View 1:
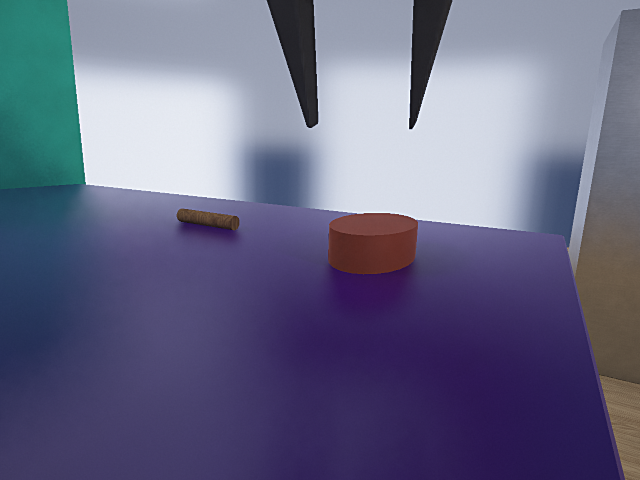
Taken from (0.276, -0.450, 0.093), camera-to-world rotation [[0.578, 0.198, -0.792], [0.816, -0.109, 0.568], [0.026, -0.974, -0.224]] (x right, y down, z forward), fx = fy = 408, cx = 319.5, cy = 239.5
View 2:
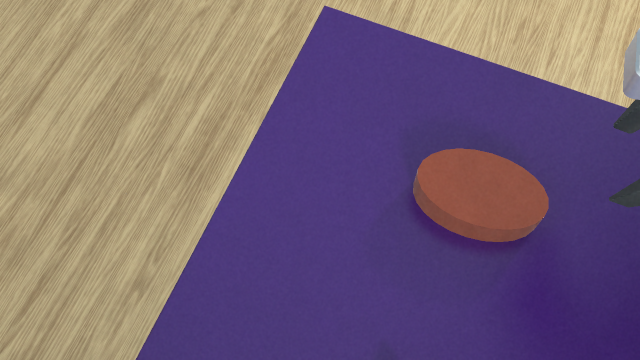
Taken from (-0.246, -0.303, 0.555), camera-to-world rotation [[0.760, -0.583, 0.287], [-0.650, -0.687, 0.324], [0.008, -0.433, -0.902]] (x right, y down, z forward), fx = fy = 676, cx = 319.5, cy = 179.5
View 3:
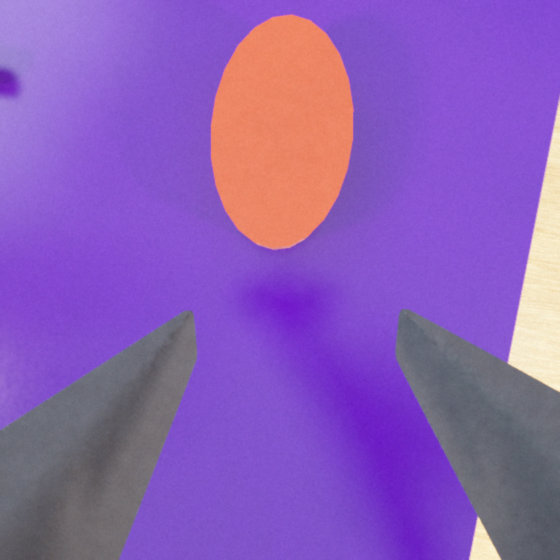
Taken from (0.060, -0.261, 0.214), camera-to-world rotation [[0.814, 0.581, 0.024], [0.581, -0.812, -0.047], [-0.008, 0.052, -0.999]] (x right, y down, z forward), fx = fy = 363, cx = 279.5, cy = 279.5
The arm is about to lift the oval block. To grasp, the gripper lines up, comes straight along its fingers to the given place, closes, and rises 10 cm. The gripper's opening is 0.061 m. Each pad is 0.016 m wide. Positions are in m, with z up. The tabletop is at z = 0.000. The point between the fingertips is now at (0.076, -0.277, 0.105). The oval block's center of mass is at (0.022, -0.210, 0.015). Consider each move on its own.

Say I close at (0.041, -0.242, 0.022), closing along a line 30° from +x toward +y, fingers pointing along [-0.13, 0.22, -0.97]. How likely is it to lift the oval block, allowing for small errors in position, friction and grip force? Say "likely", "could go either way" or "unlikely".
could go either way

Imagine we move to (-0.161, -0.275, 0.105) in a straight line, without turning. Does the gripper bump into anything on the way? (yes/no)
no

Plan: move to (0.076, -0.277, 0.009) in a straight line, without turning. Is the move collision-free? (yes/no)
yes
